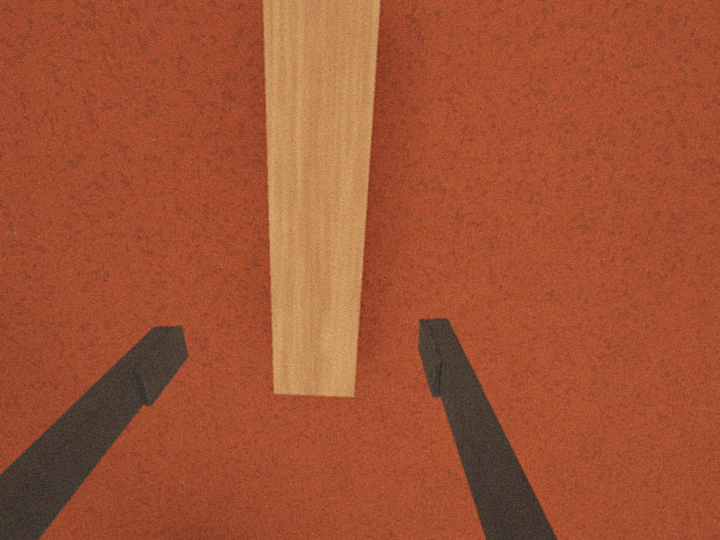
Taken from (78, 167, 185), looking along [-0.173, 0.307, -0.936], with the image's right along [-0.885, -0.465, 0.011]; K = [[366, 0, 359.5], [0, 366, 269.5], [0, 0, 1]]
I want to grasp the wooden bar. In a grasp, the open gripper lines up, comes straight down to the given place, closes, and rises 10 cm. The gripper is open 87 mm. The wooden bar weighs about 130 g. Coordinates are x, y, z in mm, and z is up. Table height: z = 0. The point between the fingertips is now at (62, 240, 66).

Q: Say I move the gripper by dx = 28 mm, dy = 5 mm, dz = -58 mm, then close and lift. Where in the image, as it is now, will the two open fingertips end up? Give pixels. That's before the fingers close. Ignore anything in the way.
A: (179, 266) and (348, 261)

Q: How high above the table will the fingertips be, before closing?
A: 7 mm

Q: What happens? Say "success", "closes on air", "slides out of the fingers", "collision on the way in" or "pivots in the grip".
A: collision on the way in

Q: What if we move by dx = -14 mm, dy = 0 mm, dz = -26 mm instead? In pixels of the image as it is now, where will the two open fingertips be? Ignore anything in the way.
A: (241, 322) and (435, 316)

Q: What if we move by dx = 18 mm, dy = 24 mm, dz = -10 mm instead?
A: (135, 355) and (346, 349)

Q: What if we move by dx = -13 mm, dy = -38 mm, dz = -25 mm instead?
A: (271, 248) and (482, 242)

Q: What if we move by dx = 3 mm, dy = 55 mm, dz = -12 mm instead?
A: (151, 418) and (345, 412)
